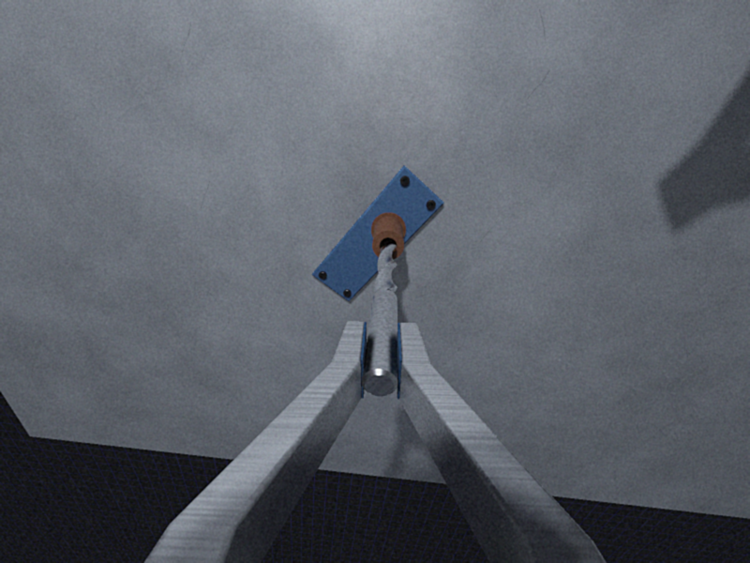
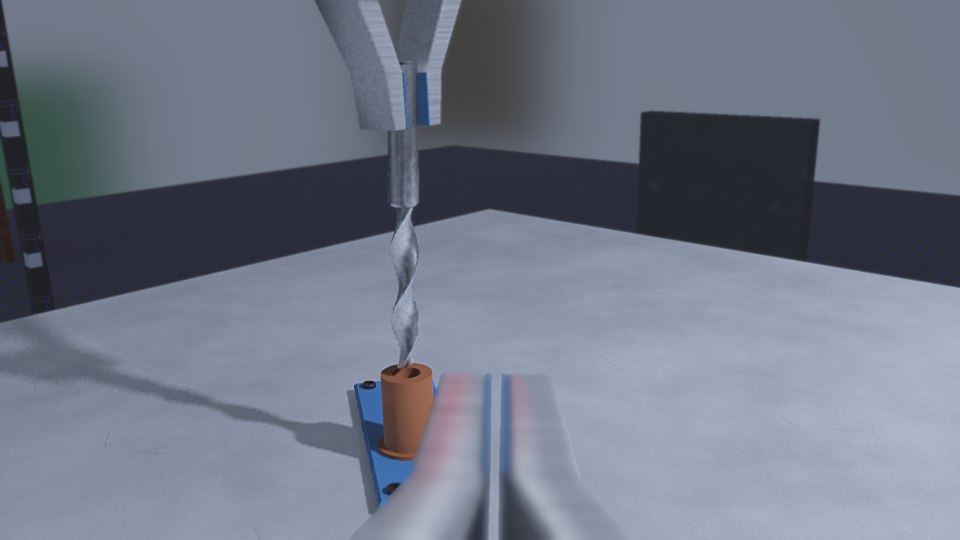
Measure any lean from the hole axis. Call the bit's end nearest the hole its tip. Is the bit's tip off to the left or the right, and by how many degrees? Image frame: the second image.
The left, 2°
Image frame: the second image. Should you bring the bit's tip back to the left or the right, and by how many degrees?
The right, 2°
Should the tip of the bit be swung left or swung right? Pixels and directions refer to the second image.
It should be swung right.
